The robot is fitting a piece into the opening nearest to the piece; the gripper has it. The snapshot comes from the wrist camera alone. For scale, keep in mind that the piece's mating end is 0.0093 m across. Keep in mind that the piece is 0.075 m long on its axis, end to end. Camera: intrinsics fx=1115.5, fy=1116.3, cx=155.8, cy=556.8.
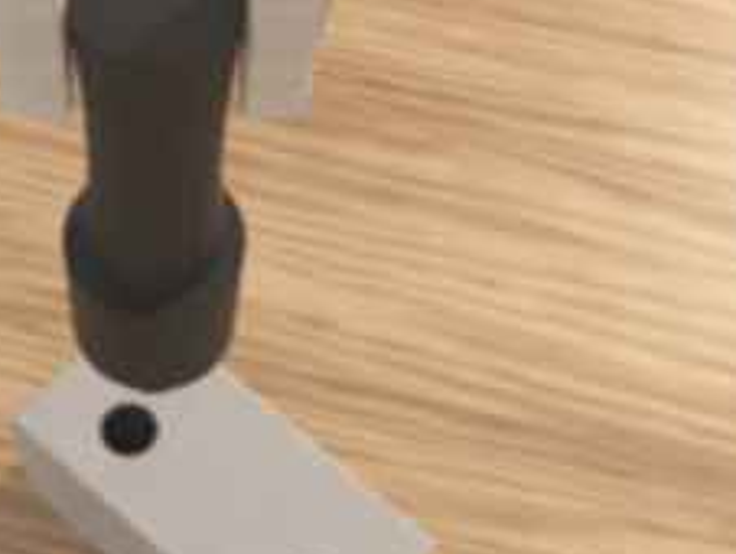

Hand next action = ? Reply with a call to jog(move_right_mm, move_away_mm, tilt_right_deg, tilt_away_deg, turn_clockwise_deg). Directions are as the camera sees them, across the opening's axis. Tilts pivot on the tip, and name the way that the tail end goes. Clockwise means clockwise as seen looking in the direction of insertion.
jog(-4.4, 2.2, 0, 0, 0)

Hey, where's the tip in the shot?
[153, 369]

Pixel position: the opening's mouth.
[128, 429]

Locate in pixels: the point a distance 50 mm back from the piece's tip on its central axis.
[154, 162]

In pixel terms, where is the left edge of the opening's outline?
[99, 430]

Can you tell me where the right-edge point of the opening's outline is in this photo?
[158, 428]

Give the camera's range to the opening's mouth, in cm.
20.3 cm

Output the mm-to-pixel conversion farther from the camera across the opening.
5.1

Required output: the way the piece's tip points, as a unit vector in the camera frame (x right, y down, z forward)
[-0.01, 0.32, 0.95]

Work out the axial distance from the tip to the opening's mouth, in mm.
26 mm

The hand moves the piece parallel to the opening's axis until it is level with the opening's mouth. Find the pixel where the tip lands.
[153, 440]

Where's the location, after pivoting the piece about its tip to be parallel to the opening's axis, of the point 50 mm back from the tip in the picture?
[152, 162]
